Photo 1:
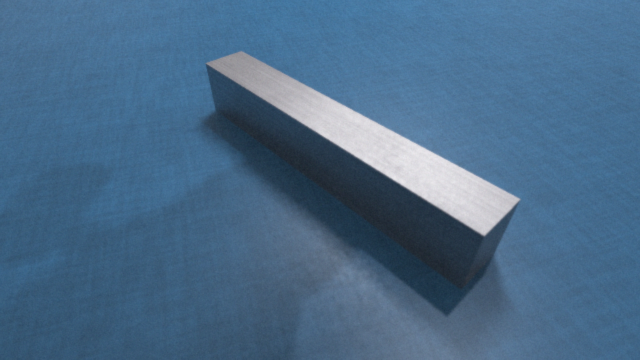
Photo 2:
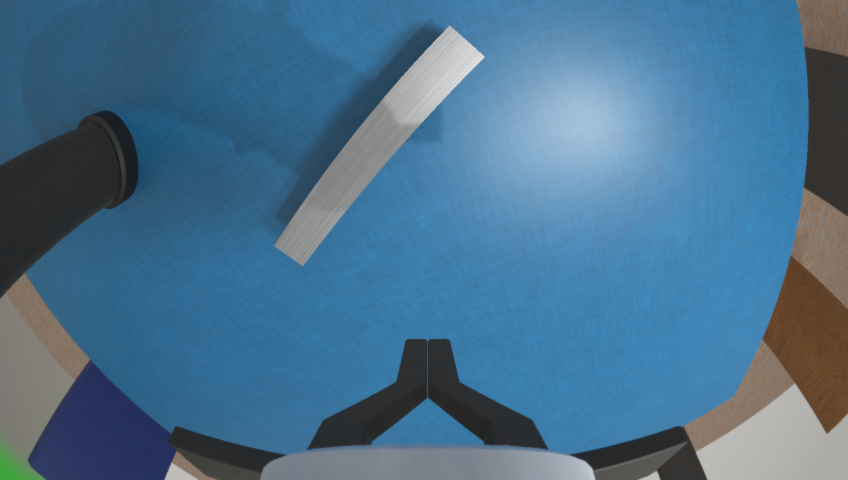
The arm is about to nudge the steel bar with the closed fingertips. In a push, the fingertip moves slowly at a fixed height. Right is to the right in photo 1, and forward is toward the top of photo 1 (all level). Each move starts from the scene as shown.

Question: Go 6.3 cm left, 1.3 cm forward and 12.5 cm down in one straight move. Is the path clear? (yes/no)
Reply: no

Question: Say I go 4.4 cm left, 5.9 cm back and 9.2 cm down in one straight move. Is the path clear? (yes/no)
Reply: yes

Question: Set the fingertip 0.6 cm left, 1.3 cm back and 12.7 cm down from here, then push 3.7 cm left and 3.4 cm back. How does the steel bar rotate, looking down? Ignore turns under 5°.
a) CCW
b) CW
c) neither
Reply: b
